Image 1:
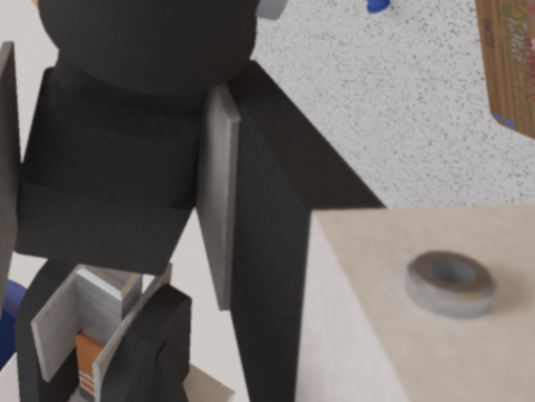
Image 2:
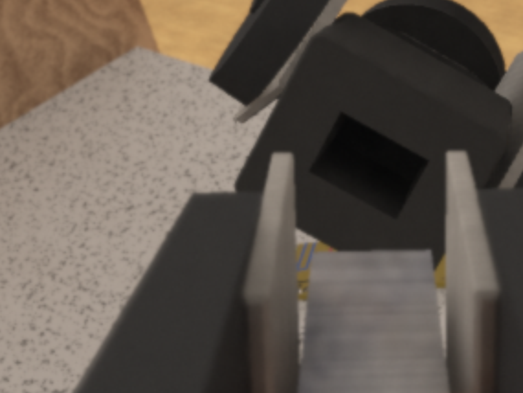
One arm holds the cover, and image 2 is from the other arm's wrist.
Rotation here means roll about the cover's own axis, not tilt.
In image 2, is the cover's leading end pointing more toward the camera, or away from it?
Toward
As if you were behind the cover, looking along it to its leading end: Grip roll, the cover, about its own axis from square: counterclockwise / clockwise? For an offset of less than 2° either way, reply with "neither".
Clockwise
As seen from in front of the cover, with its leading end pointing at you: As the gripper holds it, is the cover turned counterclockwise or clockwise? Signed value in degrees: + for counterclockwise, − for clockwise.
8
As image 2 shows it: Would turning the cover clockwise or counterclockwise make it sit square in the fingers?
Clockwise
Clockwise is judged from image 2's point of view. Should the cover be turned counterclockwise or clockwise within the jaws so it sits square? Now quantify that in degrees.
8° clockwise
